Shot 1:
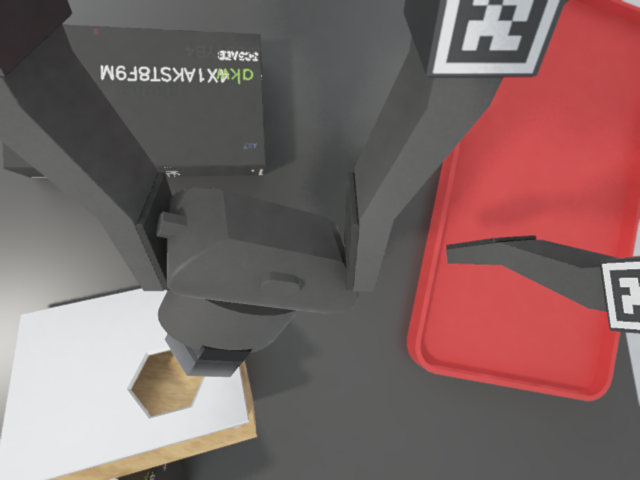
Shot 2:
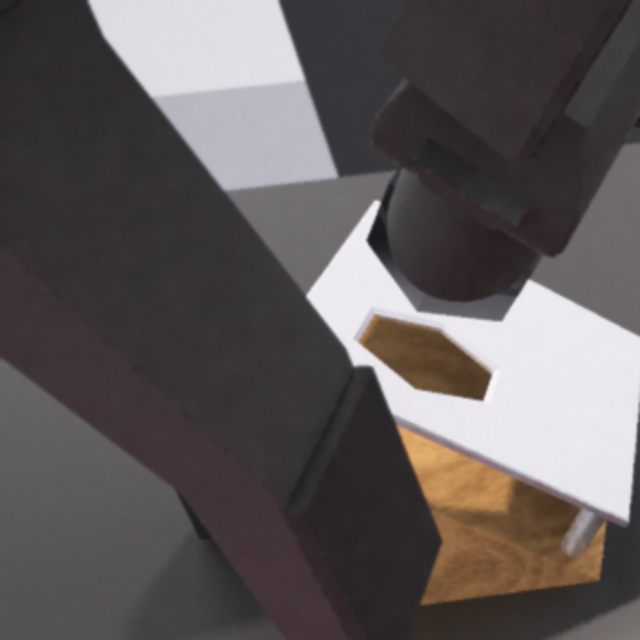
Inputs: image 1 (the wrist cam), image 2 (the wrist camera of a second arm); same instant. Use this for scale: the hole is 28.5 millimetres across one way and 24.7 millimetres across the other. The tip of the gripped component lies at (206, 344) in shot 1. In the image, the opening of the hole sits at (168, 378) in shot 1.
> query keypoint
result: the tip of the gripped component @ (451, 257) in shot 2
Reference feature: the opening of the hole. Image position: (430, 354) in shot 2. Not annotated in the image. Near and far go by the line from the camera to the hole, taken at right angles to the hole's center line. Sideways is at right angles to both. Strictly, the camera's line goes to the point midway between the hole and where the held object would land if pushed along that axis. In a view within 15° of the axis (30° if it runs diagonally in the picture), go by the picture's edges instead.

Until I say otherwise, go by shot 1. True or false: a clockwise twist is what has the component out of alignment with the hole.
True
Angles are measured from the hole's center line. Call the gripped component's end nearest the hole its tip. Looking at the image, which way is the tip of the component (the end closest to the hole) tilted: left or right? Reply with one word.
left
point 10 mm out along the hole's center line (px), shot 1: (161, 368)
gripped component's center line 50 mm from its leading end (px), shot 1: (269, 248)
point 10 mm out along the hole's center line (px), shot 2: (451, 313)
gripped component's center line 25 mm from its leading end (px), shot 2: (496, 171)
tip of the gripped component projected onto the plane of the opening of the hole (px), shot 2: (388, 388)
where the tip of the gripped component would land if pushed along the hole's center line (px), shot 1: (219, 375)
